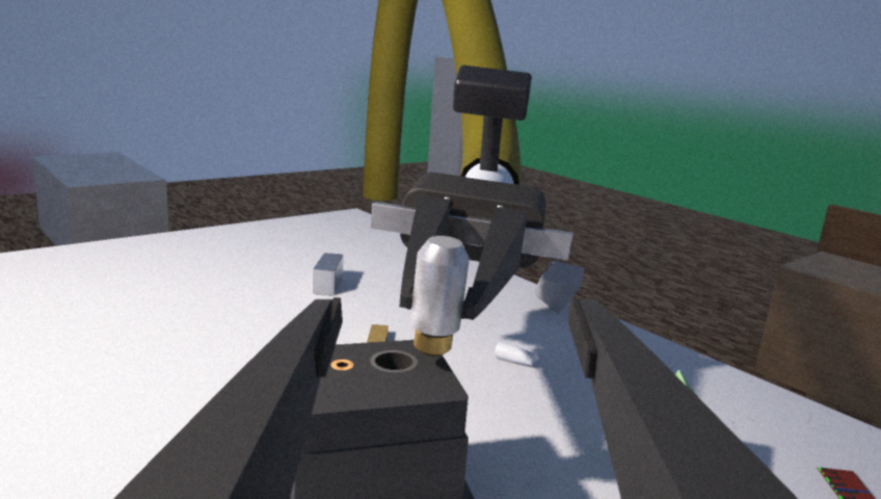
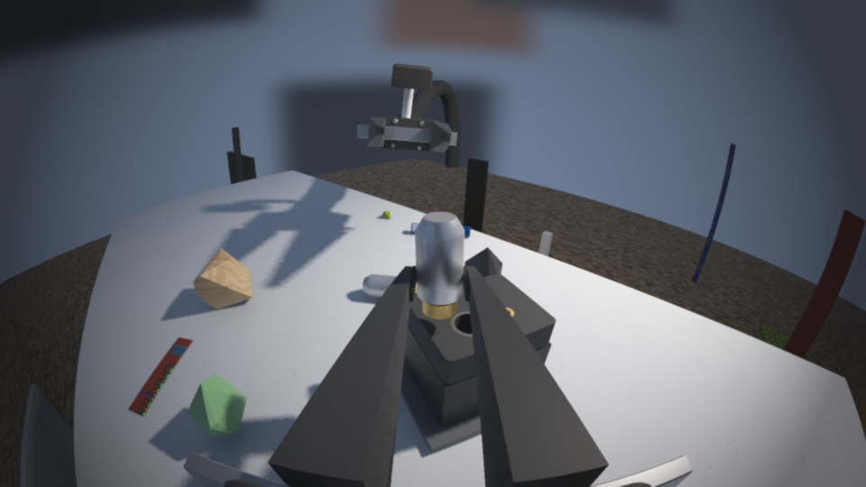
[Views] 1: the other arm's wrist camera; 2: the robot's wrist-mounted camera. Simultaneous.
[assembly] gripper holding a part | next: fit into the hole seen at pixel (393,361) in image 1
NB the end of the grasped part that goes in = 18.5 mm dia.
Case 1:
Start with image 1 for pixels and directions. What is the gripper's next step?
Swing the part's rear end 2.3° left and 2.3° away from the camera, pivoting on its tip. Move the part 18 mm left and 2 mm away from the camera. Then push it straight in.
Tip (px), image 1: (432, 349)
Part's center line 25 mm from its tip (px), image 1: (437, 303)
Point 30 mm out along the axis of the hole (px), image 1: (397, 304)
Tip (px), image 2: (439, 313)
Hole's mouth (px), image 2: (470, 323)
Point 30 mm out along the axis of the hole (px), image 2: (476, 279)
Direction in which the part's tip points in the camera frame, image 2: [0.01, 0.92, 0.39]
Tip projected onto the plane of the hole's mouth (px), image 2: (438, 324)
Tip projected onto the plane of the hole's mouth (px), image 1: (431, 364)
